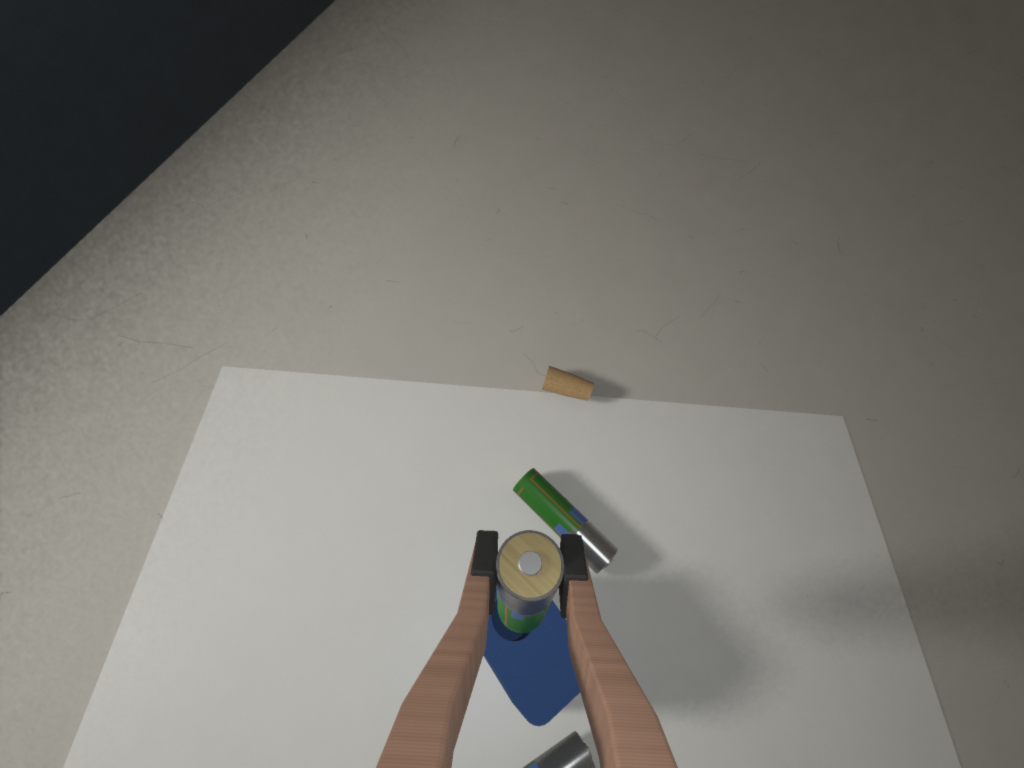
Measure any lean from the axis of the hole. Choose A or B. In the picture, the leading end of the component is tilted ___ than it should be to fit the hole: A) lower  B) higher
A
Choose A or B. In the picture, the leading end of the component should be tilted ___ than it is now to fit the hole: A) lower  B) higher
B
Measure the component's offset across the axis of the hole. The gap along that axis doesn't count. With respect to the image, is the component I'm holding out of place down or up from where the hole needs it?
up
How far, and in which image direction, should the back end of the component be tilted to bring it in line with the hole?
4.6° to the right
